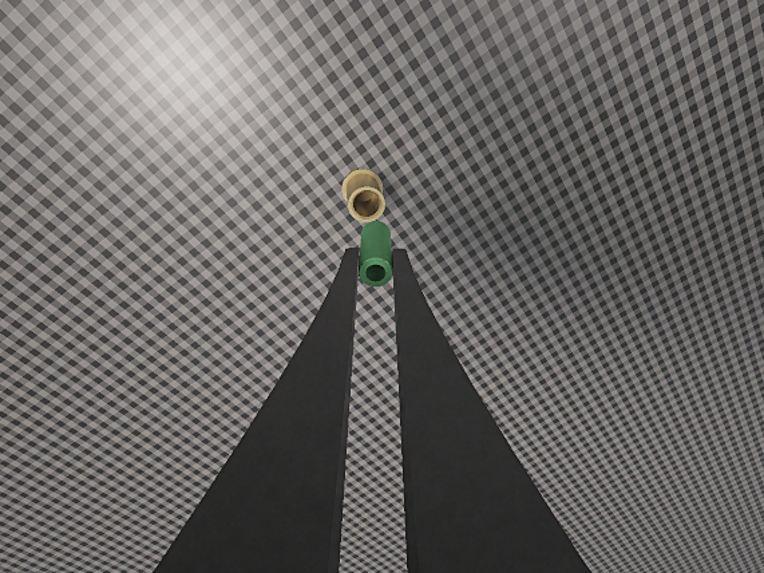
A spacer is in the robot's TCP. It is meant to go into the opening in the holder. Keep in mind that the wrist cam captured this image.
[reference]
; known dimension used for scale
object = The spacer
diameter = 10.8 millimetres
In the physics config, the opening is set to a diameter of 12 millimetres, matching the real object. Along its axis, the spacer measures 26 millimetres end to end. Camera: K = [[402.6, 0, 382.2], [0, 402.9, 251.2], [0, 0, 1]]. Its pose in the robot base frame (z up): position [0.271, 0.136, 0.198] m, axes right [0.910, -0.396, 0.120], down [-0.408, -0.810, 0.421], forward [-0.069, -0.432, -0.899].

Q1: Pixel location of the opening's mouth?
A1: x=366, y=204
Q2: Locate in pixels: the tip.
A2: x=375, y=234
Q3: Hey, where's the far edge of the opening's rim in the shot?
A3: x=369, y=217
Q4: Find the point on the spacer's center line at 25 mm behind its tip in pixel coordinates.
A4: x=375, y=270
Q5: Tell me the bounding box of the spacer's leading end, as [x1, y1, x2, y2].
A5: [361, 220, 390, 246]
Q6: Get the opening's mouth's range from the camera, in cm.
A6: 18.1 cm
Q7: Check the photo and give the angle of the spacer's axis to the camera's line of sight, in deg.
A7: 27°
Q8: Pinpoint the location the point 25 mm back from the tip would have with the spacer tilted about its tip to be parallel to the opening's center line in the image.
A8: x=384, y=264
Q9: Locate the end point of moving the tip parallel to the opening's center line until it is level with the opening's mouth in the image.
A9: x=367, y=203
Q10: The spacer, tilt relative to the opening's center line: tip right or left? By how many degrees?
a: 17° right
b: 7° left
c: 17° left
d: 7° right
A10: d
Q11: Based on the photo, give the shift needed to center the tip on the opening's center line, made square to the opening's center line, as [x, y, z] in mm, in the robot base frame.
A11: [-0.6, -0.3, 0.0]
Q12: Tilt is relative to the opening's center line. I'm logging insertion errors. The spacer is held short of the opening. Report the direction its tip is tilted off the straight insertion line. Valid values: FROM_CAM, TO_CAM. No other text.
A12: TO_CAM
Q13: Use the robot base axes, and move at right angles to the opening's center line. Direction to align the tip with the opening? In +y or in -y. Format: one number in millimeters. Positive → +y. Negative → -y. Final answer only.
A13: 0
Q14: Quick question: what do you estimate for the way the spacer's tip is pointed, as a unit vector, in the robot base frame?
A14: [0.13, 0.03, -0.99]
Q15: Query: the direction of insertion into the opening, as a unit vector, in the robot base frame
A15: [0.00, 0.00, -1.00]
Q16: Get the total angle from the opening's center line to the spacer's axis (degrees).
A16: 8°
